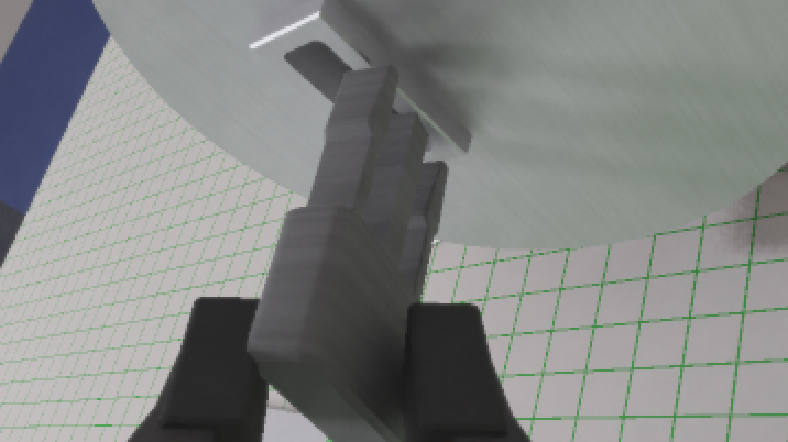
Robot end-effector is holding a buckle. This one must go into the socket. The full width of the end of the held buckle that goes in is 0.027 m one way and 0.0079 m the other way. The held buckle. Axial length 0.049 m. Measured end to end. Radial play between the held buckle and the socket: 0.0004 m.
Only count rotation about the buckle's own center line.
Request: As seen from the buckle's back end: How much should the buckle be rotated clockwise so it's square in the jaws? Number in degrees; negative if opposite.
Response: +26.5

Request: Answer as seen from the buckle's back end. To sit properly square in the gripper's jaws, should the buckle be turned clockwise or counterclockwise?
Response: clockwise

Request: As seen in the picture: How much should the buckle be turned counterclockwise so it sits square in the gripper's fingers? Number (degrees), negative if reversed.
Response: -26.5

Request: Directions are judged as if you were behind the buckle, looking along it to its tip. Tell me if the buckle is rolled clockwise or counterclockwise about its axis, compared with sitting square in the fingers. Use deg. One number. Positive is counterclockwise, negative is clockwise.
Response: +26.5
